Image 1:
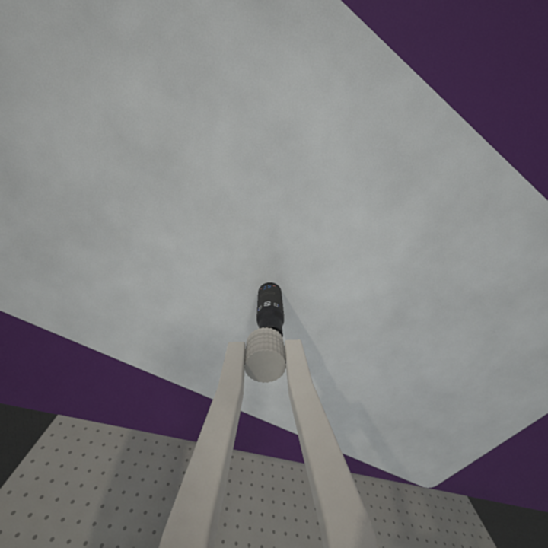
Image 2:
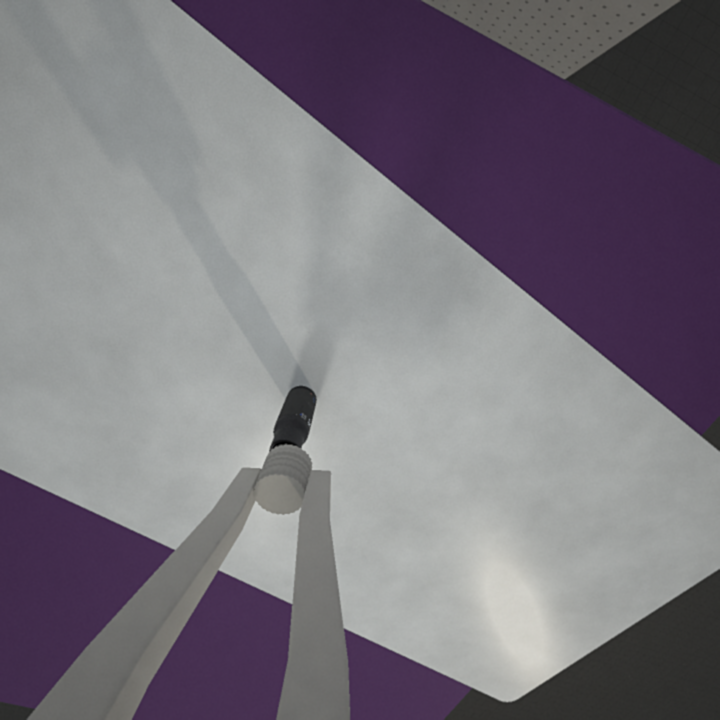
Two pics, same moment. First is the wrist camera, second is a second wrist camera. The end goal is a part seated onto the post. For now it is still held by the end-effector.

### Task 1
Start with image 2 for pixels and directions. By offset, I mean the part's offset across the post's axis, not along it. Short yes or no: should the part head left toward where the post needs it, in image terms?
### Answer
Yes
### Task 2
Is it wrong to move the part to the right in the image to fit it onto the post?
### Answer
Yes
